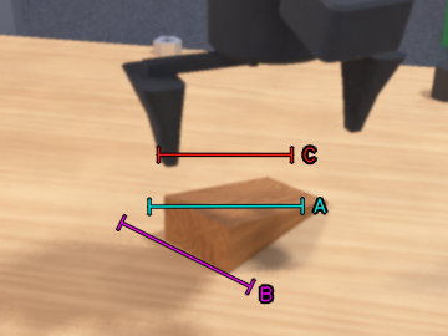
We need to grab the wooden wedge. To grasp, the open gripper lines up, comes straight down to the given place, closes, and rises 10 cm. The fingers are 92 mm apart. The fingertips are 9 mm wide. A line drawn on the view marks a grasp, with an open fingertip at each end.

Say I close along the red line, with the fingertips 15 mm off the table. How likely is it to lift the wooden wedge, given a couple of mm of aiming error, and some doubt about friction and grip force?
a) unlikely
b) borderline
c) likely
a
